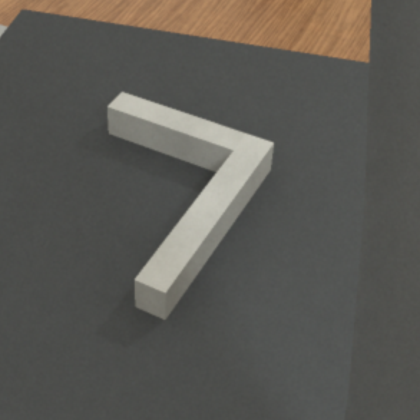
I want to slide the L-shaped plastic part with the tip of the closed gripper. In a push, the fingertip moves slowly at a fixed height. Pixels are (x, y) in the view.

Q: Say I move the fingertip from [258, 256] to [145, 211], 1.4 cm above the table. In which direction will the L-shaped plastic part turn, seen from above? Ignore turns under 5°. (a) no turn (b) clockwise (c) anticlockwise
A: b
